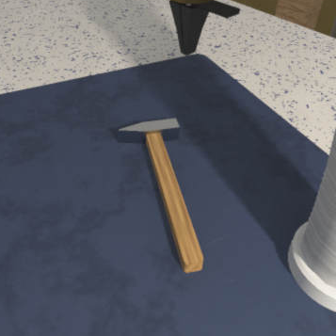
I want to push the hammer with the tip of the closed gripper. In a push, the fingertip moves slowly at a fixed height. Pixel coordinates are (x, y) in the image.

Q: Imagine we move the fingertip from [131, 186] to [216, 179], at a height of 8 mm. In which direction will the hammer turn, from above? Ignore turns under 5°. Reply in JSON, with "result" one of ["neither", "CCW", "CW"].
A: {"result": "CCW"}
